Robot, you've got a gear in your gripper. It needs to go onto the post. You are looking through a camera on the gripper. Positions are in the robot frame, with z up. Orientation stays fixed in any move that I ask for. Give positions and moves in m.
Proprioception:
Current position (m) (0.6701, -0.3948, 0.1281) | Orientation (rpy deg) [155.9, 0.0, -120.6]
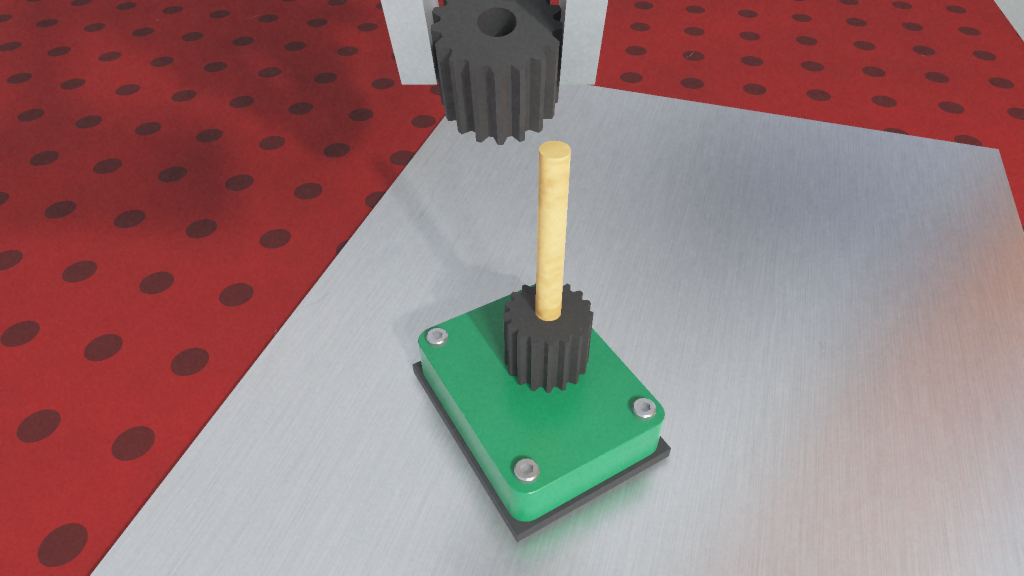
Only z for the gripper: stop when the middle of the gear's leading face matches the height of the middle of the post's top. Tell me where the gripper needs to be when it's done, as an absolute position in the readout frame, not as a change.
(0.6701, -0.3948, 0.1171)
